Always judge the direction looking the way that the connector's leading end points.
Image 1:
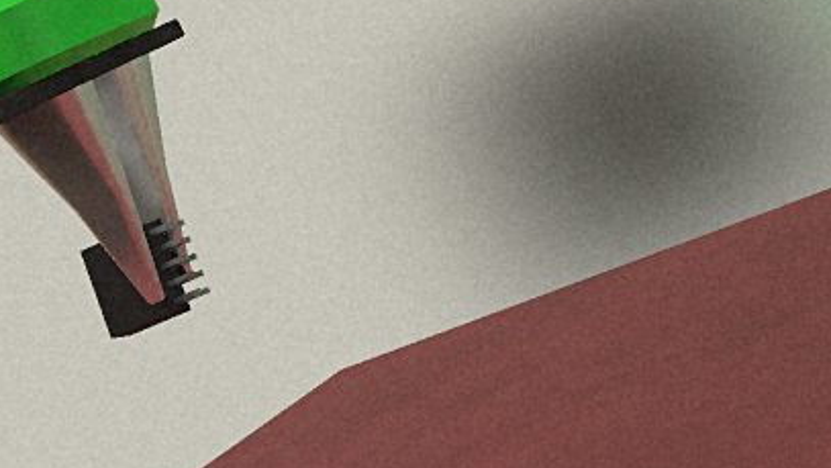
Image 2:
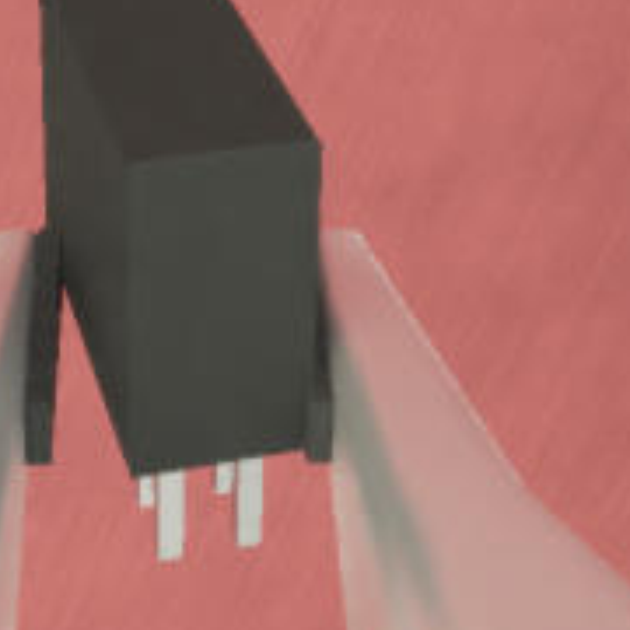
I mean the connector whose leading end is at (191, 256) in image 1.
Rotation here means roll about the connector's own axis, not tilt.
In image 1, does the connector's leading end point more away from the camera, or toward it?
toward

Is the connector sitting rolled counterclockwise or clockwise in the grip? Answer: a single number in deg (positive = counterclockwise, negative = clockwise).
14
